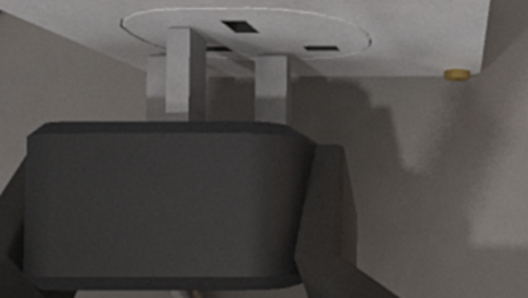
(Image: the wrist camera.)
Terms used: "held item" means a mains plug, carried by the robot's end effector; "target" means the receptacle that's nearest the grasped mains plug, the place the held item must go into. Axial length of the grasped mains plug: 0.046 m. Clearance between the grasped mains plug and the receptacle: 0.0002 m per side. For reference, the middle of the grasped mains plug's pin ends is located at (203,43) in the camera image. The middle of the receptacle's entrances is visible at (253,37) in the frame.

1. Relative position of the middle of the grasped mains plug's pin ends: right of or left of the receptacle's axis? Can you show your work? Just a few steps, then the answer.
Tip at (203,43), receptacle at (253,37)
Gap along the axis ≈ 0.6 mm
Pushed straight in, it lands at (203,40)
Its miss has a component of 50.1 px left
Scale that way ≈ 5.56 px/mm
Offset = 50.1 / 5.56 = 9.0 mm
Answer: Left

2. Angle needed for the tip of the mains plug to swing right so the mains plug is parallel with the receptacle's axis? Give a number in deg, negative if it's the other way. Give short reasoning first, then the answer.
Tip at (203,43)
30 mm back along its center line: (200,199)
If it were straight, that would be at (203,199)
The difference has a component of 2.5 px left
At about 5.58 px/mm, that's 2.5 / 5.58 = 0.4 mm
Its rear end leans asin(0.4 / 30) = 1° that way, so its tip points right
Answer: -1

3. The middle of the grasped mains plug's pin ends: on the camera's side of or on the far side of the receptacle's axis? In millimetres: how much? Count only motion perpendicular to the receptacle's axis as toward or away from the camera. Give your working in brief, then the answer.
Tip at (203,43), receptacle at (253,37)
Gap along the axis ≈ 0.6 mm
Pushed straight in, it lands at (203,40)
Its miss has a component of 6.8 px away from the camera
Scale that way ≈ 1.21 px/mm
Offset = 6.8 / 1.21 = 5.6 mm
Answer: 5.6 mm to the far side

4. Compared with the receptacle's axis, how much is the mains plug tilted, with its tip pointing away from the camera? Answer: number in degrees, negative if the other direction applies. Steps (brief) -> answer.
If it were straight, the mains plug would be seen about 77° from end-on
It's seen about 75° from end-on
Its rear end leans 77 - 75 = 2° towards the camera, so its tip points away from the camera
Answer: 2

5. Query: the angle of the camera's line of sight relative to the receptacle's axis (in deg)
77
